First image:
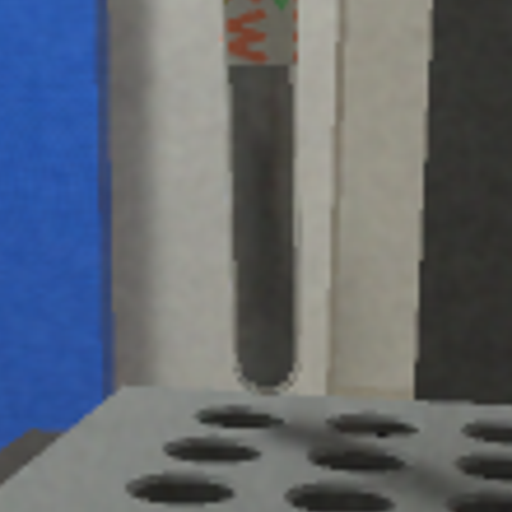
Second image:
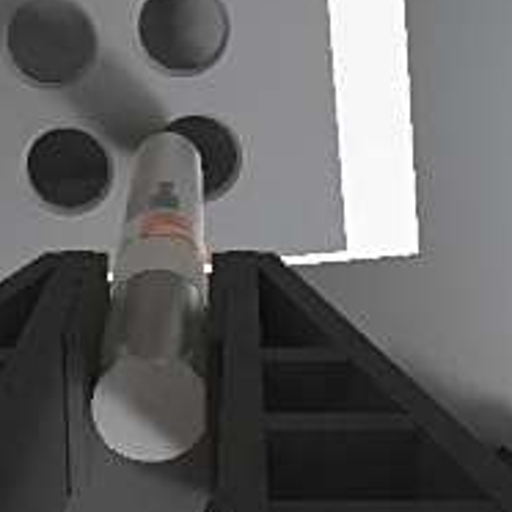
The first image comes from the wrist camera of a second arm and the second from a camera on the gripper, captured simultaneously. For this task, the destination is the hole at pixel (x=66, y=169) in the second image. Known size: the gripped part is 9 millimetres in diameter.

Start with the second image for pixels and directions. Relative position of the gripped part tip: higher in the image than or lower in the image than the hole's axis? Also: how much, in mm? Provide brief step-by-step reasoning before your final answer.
Tip at [167, 158], hole at [66, 169]
Gap along the axis ≈ 3.4 mm
Pushed straight in, it lands at [168, 152]
Its miss has a component of 16.9 px up in the image
Scale that way ≈ 7.18 px/mm
Offset = 16.9 / 7.18 = 2.4 mm
Final answer: Higher, 2.4 mm
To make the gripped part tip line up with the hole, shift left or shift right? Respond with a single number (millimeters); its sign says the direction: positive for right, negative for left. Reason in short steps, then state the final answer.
Tip at [167, 158], hole at [66, 169]
Gap along the axis ≈ 3.4 mm
Pushed straight in, it lands at [168, 152]
Its miss has a component of 102.8 px right
Scale that way ≈ 7.36 px/mm
Offset = 102.8 / 7.36 = 14.0 mm
Final answer: -14.0
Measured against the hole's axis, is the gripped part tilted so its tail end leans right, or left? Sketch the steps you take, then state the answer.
Tip at [167, 158]
50 mm back along its center line: [159, 278]
If it were straight, that would be at [140, 278]
The difference has a component of 18.8 px right
At about 10.19 px/mm, that's 18.8 / 10.19 = 1.8 mm
Its tail end leans asin(1.8 / 50) = 2° that way, so its tip points left
Final answer: Right
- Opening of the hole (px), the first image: [375, 424]
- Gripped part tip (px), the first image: [266, 394]
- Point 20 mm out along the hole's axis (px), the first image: [381, 268]
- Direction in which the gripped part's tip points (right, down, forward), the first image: [0.01, 0.95, 0.31]
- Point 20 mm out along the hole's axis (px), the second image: [46, 209]
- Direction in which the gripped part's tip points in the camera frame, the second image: [-0.04, -0.31, 0.95]
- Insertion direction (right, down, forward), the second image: [0.00, -0.31, 0.95]
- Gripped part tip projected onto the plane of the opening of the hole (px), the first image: [266, 420]
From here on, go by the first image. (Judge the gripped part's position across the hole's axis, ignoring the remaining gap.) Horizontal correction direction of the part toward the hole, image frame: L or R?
R
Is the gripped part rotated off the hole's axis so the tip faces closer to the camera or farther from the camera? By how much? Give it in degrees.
Closer, 1 deg
